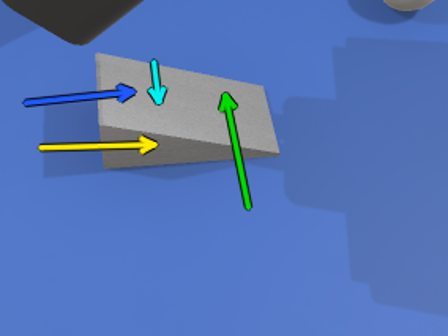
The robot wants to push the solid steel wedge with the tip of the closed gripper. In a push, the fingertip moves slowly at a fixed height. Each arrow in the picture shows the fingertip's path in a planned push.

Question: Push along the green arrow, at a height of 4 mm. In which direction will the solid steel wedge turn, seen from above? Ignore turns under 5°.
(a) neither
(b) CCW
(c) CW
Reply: b
